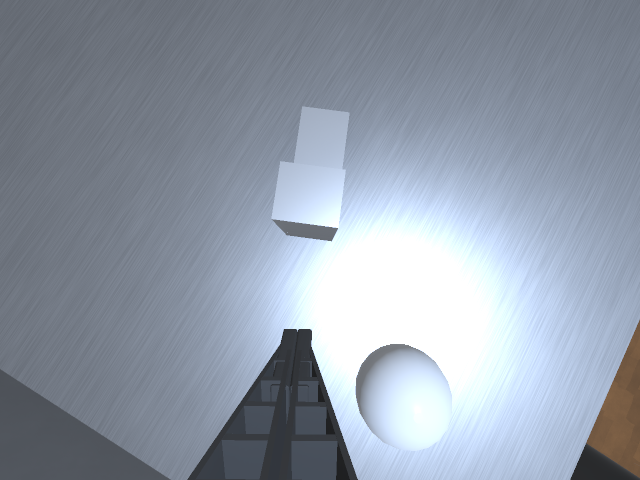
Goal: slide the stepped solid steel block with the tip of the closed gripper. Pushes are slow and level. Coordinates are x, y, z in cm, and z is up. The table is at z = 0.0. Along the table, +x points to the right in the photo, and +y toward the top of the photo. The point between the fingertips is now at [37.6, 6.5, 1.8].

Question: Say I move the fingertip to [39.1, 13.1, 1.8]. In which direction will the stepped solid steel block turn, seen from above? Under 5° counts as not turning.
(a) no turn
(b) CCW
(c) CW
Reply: b

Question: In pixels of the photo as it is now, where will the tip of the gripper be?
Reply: [327, 217]

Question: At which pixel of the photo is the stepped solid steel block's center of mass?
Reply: [314, 187]

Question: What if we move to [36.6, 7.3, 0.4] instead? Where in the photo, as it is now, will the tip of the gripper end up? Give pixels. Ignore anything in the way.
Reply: [281, 323]
